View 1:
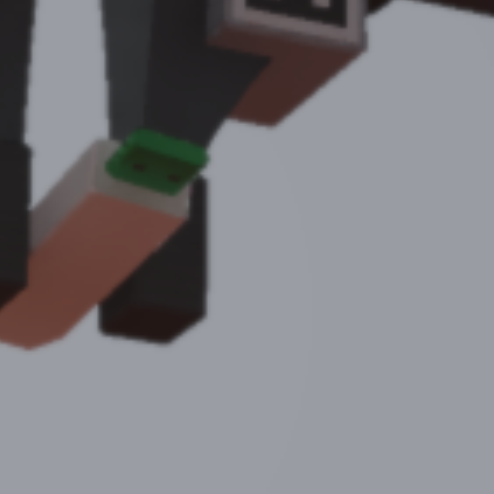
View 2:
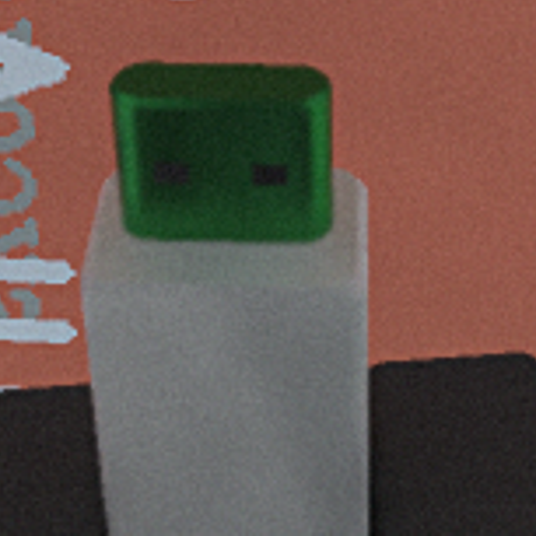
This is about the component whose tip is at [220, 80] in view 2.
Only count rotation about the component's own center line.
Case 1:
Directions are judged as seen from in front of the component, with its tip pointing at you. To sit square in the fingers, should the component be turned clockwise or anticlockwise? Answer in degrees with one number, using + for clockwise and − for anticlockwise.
-7
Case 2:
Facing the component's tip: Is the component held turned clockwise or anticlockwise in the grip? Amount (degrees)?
7° clockwise
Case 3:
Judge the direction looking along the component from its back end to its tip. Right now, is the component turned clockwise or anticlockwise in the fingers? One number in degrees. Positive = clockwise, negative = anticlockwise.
-7
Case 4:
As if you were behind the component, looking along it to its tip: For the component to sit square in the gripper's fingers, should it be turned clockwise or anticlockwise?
Clockwise
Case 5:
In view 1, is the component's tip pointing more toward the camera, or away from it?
Toward
